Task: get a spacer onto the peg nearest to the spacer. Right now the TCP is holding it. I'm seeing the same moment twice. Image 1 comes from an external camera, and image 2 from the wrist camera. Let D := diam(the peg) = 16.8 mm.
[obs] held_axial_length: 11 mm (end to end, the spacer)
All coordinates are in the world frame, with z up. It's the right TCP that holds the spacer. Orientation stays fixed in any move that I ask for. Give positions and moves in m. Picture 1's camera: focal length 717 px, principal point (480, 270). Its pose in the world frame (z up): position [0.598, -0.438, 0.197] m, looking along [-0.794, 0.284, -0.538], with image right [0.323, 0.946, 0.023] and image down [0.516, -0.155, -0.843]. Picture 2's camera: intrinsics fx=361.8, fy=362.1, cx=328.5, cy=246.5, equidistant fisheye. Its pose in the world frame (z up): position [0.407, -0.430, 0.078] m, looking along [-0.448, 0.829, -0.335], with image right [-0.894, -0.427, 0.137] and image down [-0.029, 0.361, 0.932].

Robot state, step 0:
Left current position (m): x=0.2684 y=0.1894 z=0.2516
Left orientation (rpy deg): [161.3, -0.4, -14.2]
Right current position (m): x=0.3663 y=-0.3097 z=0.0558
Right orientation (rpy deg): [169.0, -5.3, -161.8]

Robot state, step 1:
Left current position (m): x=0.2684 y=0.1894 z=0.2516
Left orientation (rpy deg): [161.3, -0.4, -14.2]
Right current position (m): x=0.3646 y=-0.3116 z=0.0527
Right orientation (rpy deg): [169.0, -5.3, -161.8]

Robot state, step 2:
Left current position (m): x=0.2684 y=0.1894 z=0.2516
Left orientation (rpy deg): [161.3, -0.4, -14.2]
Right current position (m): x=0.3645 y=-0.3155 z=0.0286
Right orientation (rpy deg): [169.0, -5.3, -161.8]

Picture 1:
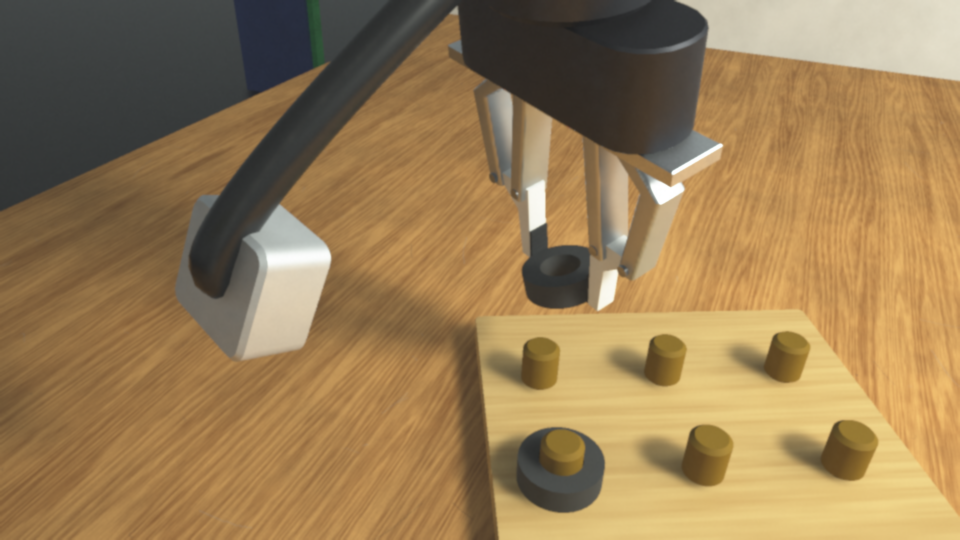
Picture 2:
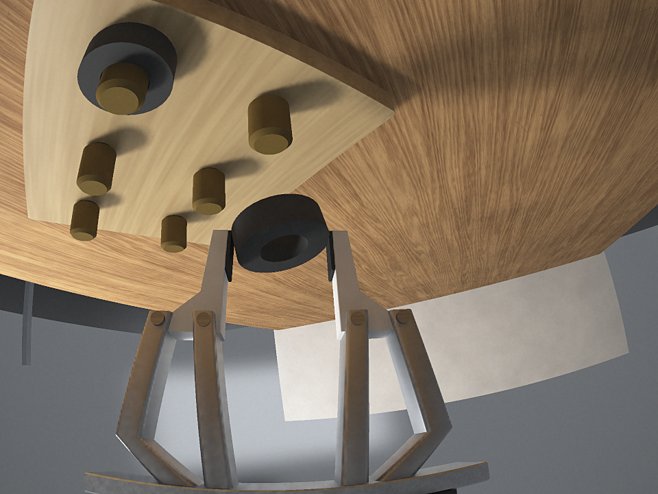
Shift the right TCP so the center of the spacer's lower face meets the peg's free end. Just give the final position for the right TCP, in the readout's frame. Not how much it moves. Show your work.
Now at x=0.3645 y=-0.3155 z=0.0286
Move by x=0.0033 y=-0.0098 z=-0.0278
x: 0.3645 + 0.0033 = 0.3678
y: -0.3155 - 0.0098 = -0.3253
z: 0.0286 - 0.0278 = 0.0008
Answer: x=0.3678 y=-0.3253 z=0.0008
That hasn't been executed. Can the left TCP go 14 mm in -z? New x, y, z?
x=0.2684 y=0.1894 z=0.2376
